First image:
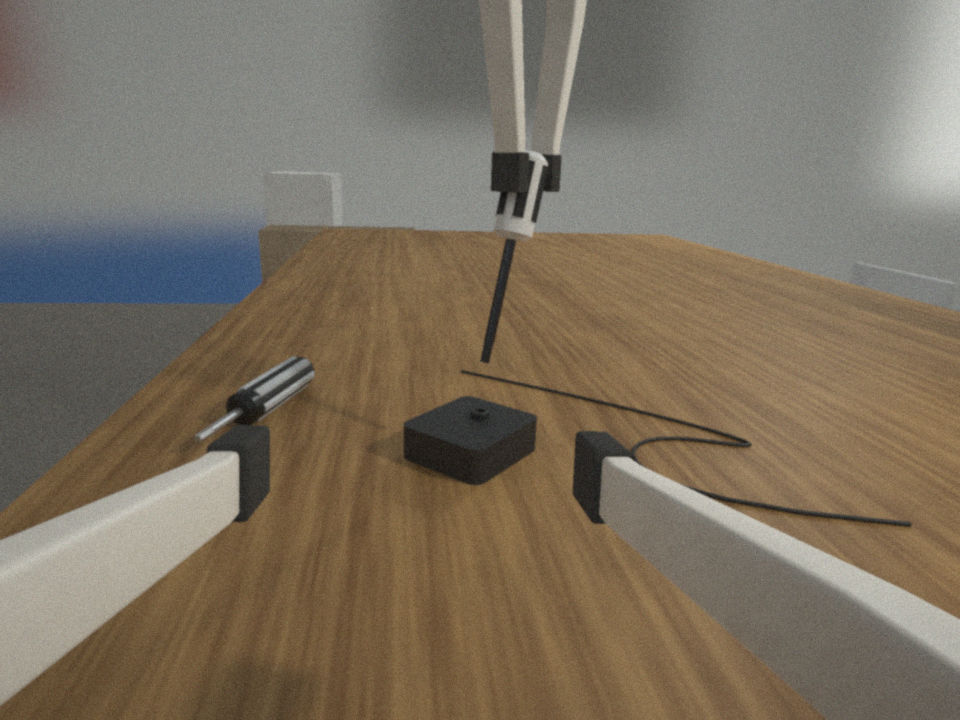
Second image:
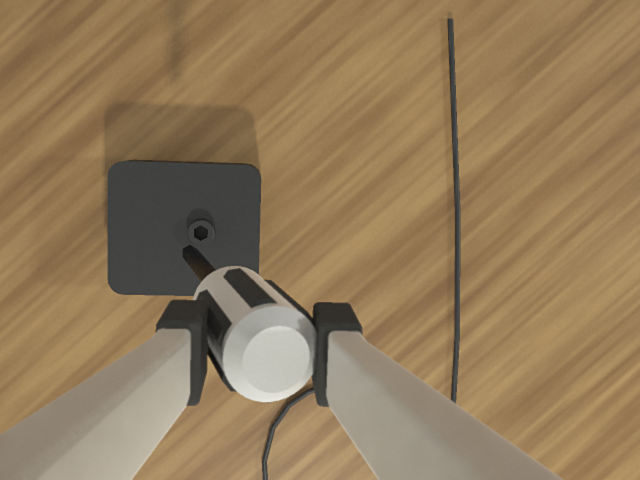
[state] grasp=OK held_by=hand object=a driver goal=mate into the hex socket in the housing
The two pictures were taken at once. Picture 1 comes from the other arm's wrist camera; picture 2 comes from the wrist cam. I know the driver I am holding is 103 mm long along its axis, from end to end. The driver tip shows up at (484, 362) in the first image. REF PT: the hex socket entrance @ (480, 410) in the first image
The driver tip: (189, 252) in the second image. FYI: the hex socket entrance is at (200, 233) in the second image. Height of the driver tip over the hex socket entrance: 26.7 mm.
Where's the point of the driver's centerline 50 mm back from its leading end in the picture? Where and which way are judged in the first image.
(506, 262)

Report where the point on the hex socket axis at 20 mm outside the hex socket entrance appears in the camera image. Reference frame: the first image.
(481, 373)

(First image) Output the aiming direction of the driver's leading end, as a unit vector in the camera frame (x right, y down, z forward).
[-0.21, 0.97, 0.10]

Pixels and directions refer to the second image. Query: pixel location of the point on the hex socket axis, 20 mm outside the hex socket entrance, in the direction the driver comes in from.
(195, 241)

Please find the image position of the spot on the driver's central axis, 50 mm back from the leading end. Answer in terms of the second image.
(220, 290)

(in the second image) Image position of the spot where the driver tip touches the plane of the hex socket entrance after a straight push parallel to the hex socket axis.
(197, 240)

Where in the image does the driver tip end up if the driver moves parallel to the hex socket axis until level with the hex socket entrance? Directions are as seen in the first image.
(482, 412)

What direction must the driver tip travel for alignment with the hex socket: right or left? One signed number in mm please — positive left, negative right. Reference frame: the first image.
1.5

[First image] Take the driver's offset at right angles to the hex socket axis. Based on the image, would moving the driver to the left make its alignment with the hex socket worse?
No

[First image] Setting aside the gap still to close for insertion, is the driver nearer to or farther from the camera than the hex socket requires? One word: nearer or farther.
nearer

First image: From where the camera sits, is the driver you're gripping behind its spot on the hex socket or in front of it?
In front

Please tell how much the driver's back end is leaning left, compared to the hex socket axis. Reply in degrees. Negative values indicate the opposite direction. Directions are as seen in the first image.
-10.2

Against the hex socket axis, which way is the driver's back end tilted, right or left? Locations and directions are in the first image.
right

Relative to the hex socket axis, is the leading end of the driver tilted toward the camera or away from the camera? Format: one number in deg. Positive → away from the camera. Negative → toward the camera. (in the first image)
-11.4

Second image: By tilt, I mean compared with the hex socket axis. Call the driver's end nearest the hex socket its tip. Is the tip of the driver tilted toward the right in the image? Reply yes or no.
no
